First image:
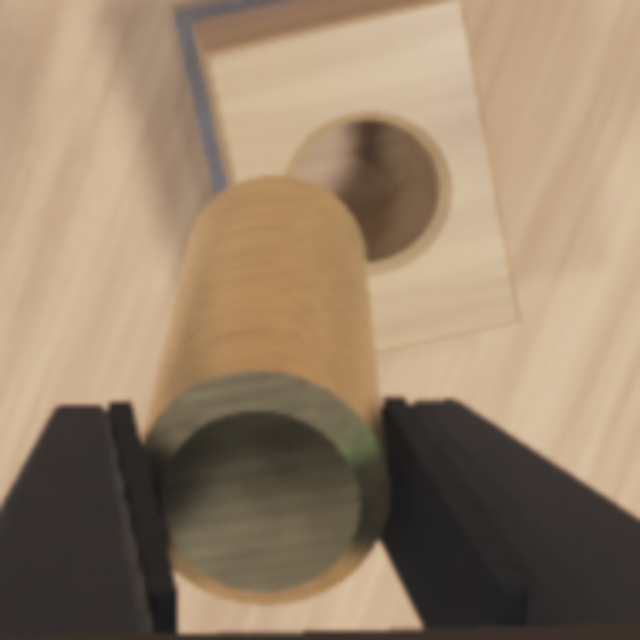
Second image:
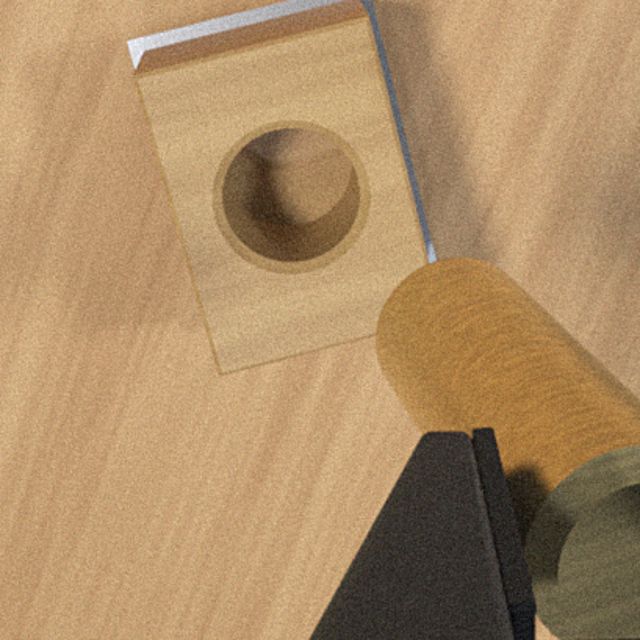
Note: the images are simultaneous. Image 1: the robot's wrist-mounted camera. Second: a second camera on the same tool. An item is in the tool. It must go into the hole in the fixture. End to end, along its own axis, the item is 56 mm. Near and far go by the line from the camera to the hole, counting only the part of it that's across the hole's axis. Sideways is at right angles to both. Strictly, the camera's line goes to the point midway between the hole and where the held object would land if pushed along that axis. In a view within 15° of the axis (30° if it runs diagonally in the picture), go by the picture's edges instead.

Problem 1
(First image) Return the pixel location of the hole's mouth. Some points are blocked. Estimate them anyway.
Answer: (366, 195)
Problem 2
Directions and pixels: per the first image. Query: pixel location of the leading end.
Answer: (276, 255)
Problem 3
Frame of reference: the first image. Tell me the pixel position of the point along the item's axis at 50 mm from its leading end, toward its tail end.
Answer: (262, 464)
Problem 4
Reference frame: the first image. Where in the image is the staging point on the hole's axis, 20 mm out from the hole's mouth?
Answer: (397, 242)
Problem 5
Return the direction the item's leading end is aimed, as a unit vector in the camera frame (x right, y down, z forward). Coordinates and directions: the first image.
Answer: [0.15, -0.24, 0.96]
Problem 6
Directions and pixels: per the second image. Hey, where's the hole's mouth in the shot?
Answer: (291, 198)
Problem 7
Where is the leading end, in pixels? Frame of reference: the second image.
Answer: (450, 329)
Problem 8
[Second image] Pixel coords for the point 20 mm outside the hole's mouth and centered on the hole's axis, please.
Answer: (295, 238)
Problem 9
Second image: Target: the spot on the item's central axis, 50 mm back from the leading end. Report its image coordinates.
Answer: (613, 529)
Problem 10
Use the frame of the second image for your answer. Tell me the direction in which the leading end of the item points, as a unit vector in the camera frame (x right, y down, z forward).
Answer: [-0.22, -0.24, 0.95]
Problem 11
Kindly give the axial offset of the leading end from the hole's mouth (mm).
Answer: 41 mm
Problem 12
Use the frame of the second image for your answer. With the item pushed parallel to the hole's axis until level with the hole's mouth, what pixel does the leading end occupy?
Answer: (413, 232)
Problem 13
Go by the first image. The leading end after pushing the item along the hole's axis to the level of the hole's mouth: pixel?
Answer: (236, 154)
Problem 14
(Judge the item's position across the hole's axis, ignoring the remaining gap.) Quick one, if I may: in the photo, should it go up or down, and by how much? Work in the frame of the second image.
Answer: Up, 5 mm
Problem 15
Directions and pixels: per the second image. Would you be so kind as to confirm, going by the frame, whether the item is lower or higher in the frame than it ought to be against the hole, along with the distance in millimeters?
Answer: Lower, 5 mm
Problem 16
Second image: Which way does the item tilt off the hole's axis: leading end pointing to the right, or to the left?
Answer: Left
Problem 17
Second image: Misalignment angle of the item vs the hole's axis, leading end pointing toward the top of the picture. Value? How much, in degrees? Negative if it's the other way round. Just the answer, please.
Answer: 0
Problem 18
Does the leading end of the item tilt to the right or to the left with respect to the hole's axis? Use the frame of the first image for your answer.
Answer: Right
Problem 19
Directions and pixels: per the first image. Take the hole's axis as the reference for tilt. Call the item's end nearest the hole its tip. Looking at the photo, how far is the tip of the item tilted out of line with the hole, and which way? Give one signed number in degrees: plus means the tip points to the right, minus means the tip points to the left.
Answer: 7°
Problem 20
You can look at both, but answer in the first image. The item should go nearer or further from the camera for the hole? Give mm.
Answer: Further, 12 mm.
